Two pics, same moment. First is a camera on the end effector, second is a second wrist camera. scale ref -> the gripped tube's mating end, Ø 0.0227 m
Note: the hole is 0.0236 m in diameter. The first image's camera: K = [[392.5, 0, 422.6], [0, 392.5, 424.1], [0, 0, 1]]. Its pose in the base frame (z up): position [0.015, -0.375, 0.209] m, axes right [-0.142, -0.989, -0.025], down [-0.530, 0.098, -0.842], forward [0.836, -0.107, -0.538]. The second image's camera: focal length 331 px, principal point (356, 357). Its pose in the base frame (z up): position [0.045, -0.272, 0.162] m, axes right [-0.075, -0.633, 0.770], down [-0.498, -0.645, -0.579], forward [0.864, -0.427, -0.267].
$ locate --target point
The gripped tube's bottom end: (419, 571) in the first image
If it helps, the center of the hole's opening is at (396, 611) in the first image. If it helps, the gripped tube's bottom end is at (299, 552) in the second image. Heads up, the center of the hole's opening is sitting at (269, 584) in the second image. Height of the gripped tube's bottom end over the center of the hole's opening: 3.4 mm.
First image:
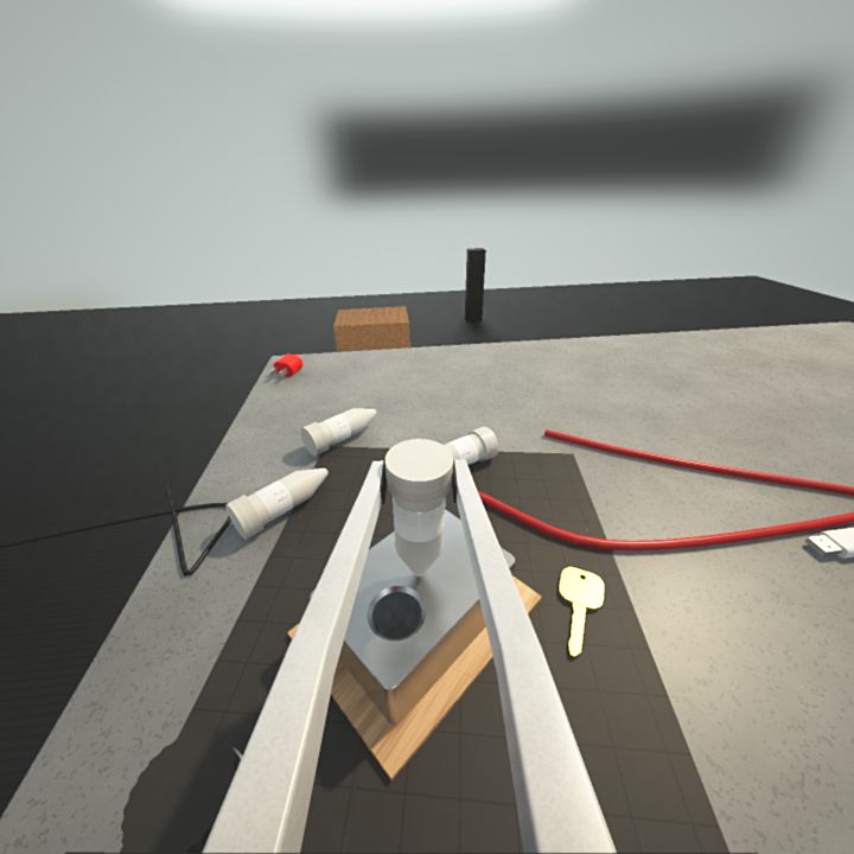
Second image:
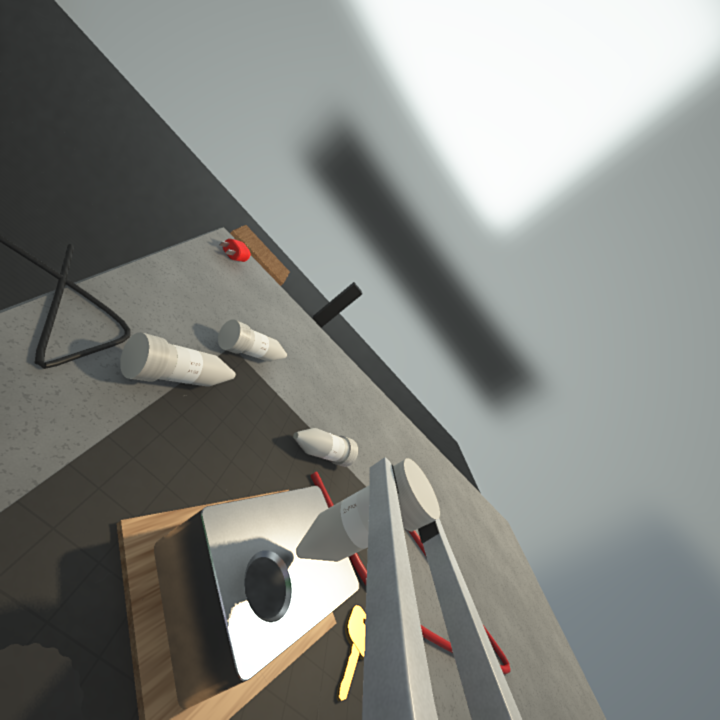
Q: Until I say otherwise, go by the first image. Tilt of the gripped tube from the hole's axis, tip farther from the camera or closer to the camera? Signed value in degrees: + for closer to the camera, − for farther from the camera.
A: -1

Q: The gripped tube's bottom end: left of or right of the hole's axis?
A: right

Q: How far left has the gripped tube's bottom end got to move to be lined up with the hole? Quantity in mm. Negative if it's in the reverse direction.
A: 12

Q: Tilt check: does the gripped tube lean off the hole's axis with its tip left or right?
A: left

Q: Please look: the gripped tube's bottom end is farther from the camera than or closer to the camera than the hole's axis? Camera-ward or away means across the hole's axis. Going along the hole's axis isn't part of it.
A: farther

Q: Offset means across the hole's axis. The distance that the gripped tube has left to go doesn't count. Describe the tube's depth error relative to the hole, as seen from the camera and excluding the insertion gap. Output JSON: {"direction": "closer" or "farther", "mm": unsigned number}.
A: {"direction": "farther", "mm": 18}
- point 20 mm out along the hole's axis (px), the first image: (393, 585)
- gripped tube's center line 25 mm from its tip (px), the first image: (419, 538)
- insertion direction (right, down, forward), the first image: [0.02, 0.84, 0.54]
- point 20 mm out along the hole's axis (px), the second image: (302, 565)
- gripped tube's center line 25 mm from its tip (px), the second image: (338, 531)
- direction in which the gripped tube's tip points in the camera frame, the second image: [-0.79, 0.55, 0.27]
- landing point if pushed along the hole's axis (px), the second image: (294, 555)
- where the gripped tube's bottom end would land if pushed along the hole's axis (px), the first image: (419, 576)
